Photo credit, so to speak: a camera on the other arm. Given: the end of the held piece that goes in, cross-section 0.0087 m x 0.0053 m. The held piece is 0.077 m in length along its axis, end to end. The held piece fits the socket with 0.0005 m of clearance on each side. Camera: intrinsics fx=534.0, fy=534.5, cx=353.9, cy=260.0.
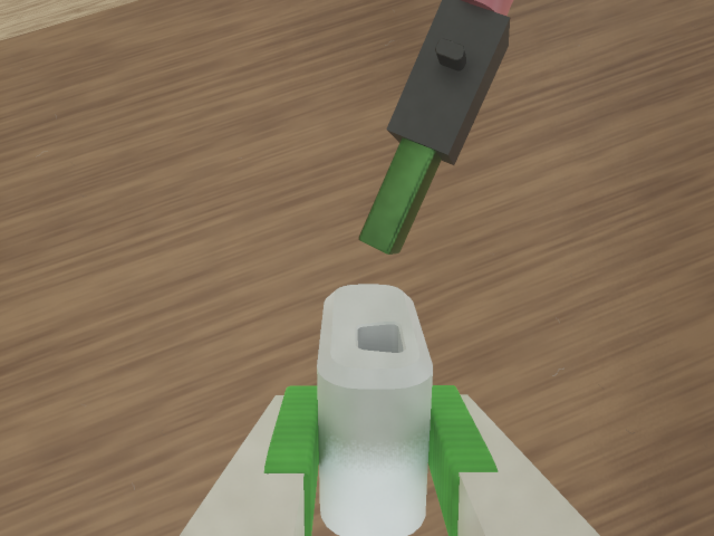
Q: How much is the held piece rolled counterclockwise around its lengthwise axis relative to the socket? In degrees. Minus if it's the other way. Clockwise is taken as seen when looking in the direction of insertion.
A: -19
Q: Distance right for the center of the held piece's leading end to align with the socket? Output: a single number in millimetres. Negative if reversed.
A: 0.3
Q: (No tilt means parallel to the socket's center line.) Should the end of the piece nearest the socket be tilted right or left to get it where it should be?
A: right
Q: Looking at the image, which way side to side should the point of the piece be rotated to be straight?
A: Right
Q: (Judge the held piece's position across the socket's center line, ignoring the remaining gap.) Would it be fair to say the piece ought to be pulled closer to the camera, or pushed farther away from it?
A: pulled
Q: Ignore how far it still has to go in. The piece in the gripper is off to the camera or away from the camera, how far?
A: Away from the camera, 4.3 mm.
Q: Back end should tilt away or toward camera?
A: toward
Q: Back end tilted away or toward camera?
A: away
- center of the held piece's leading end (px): [378, 246]
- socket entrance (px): [379, 336]
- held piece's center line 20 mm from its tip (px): [436, 116]
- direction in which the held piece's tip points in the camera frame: [-0.40, 0.91, 0.14]
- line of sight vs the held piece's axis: 84°
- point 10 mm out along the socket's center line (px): [380, 270]
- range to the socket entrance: 7.8 cm
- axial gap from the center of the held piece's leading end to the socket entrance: 12.1 mm
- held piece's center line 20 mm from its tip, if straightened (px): [380, 102]
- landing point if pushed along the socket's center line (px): [377, 323]
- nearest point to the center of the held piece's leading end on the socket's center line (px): [380, 255]
